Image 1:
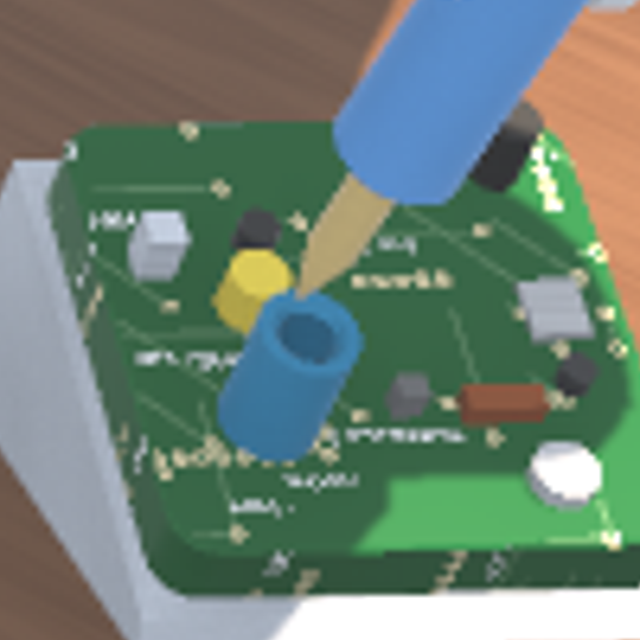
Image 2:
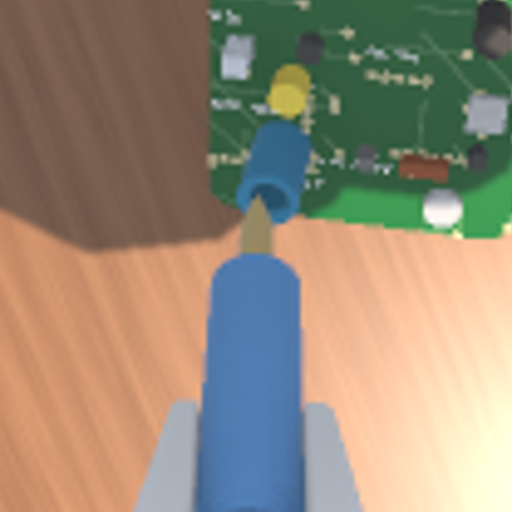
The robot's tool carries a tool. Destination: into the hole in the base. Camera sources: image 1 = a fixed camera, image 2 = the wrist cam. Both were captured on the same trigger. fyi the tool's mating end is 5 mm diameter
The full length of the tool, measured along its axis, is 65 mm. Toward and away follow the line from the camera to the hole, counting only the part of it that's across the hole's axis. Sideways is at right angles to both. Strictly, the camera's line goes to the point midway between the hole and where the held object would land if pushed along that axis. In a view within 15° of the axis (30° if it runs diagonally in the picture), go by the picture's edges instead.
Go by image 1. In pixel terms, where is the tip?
[299, 296]
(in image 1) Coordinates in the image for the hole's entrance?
[310, 332]
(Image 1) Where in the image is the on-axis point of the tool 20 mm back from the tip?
[388, 165]
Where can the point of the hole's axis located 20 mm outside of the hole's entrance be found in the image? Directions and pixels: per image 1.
[370, 210]
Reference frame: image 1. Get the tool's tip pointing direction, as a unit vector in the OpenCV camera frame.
[-0.28, 0.71, 0.65]
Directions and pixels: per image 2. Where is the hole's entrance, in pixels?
[267, 201]
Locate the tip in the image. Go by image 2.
[257, 197]
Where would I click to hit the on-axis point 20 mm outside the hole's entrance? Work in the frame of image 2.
[243, 286]
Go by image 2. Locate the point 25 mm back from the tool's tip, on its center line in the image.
[255, 303]
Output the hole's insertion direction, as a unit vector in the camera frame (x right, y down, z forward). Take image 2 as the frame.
[0.19, -0.52, 0.83]
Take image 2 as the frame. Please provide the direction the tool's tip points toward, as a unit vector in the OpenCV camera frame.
[0.02, -0.49, 0.87]
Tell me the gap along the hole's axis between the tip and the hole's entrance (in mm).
2.4
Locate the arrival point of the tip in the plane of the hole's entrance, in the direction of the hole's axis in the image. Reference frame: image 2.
[260, 187]
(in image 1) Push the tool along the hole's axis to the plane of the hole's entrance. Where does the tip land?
[292, 310]
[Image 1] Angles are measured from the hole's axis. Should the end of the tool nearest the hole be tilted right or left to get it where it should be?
right
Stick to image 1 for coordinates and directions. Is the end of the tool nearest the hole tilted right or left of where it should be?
left
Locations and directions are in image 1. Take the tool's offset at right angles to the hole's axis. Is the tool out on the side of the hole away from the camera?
Yes
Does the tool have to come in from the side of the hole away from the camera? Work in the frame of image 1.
Yes
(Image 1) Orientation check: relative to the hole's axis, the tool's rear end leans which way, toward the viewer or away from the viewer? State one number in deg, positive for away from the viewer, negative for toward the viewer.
8
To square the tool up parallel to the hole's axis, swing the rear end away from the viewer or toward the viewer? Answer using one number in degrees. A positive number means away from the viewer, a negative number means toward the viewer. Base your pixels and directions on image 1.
-8
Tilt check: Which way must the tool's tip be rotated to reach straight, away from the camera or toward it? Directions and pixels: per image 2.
The tip must be rotated 5° toward the camera.
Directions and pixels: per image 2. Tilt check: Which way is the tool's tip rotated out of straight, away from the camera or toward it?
The tip is rotated 5° away from the camera.
